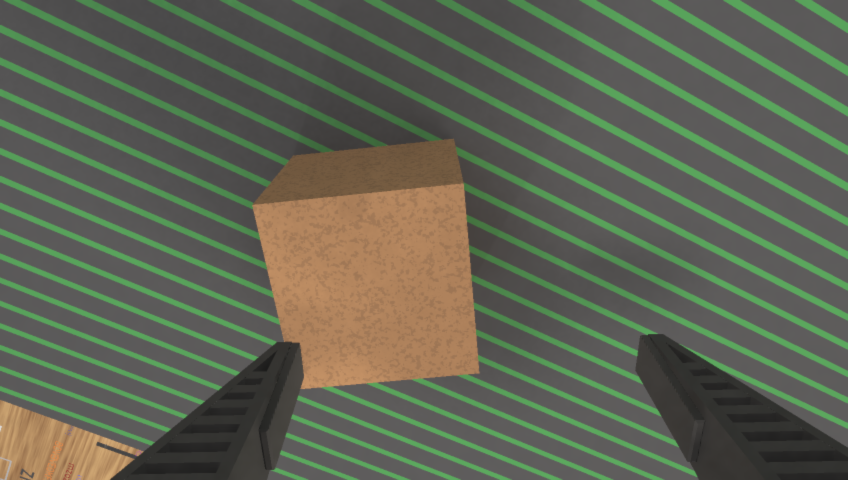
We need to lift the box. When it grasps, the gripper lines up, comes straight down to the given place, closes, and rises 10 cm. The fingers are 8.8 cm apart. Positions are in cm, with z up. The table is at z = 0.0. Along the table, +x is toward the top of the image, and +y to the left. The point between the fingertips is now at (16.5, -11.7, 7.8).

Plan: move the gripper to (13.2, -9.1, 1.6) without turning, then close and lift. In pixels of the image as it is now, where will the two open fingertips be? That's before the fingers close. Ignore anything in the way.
(272, 339) and (501, 334)

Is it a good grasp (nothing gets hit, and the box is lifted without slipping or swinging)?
No.

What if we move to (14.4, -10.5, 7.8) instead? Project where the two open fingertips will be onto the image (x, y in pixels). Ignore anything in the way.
(264, 423) and (582, 417)

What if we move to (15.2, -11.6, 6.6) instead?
(310, 373) and (612, 367)

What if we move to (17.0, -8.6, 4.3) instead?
(223, 281) and (502, 275)

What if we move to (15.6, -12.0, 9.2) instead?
(305, 424) and (663, 417)
